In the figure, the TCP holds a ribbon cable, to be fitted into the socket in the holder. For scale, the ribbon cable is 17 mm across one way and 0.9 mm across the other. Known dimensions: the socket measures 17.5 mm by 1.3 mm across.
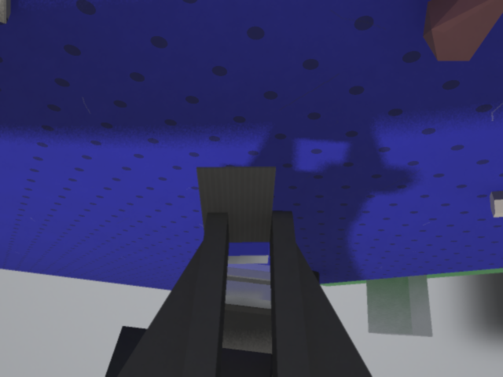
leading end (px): (237, 262)
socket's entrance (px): (242, 279)
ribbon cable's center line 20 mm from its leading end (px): (237, 217)
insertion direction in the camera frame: [-0.06, 0.69, 0.72]
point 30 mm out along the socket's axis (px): (248, 215)
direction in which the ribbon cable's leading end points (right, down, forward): [-0.02, 0.70, 0.72]
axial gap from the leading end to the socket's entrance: 0.0087 m
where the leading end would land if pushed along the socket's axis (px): (236, 278)
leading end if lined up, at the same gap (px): (244, 263)

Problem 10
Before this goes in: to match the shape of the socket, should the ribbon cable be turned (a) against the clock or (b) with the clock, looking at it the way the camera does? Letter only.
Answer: b

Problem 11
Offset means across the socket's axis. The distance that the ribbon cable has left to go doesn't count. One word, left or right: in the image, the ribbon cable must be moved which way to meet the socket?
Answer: right

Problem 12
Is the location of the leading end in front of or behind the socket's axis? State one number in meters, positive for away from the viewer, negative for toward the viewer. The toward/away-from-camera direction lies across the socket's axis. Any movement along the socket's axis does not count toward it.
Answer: +0.0002

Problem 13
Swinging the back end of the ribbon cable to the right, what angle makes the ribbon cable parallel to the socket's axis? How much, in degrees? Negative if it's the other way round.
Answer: +3
